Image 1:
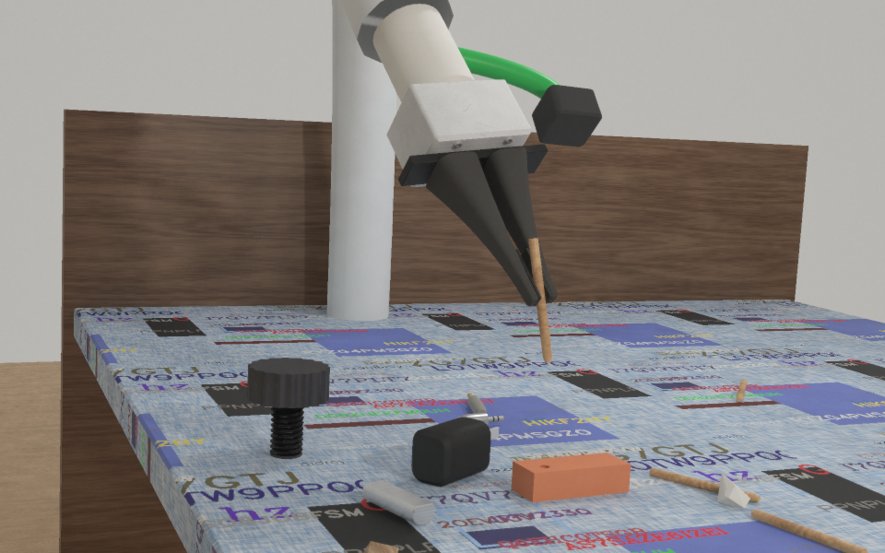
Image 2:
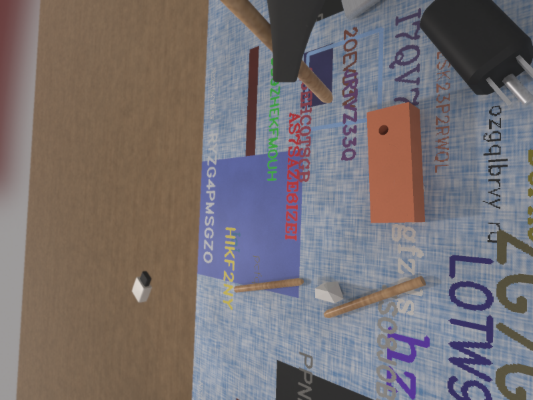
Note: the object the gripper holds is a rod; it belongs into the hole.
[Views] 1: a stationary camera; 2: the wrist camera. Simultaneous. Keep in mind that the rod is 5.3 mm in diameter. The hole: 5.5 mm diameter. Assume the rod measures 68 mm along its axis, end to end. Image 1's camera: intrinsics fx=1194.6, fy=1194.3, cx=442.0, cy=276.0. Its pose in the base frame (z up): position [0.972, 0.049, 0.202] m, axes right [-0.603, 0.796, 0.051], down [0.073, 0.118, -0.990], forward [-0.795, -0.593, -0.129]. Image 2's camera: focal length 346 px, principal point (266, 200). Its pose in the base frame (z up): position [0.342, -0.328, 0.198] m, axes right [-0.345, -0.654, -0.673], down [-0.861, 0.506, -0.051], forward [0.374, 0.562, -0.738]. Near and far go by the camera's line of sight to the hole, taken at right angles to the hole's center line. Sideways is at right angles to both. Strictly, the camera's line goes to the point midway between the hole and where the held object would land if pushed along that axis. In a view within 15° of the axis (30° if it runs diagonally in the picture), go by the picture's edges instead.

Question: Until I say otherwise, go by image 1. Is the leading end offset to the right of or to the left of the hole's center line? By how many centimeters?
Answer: Left, 0.17 cm
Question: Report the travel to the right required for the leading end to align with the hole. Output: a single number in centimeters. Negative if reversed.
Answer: 0.17
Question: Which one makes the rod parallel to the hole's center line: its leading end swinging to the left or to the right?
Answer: Left
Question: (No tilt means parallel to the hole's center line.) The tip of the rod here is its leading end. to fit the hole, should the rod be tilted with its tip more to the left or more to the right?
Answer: left
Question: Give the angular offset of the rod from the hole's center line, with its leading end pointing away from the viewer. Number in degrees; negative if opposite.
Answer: -4
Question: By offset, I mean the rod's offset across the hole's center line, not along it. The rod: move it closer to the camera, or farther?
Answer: Closer
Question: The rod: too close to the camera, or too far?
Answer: Too far
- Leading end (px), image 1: (548, 362)
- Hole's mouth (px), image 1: (544, 466)
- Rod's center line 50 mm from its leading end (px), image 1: (537, 271)
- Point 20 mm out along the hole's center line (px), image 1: (547, 431)
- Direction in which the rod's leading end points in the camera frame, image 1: [0.12, 0.99, 0.04]
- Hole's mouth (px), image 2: (383, 130)
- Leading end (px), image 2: (329, 99)
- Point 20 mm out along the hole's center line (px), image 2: (366, 122)
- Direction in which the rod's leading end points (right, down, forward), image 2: [0.54, 0.18, 0.82]
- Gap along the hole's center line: 5.80 cm
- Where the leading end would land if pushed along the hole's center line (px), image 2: (386, 127)
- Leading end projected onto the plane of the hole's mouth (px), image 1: (541, 465)
